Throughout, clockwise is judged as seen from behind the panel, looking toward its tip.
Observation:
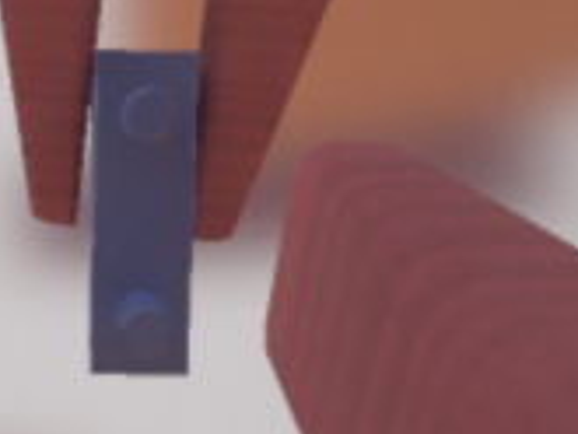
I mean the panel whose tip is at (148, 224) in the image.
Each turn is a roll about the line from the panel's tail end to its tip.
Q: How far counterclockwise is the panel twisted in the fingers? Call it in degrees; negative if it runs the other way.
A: -6
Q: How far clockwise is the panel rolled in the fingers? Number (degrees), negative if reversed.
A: 6
